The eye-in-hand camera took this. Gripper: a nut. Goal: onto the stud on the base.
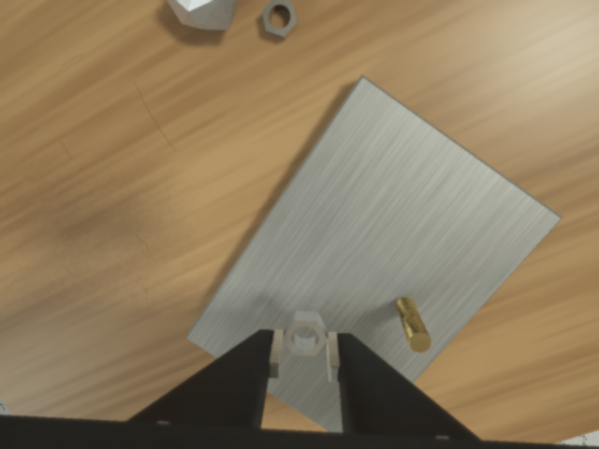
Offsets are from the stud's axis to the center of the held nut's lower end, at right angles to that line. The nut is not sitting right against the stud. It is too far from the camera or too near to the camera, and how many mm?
Too near to the camera, by 8.9 mm.

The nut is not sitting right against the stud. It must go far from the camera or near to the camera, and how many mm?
Far from the camera, by 8.9 mm.

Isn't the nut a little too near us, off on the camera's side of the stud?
Yes

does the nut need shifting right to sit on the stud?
yes

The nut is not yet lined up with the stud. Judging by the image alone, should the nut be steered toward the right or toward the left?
Toward the right

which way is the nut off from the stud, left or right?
left
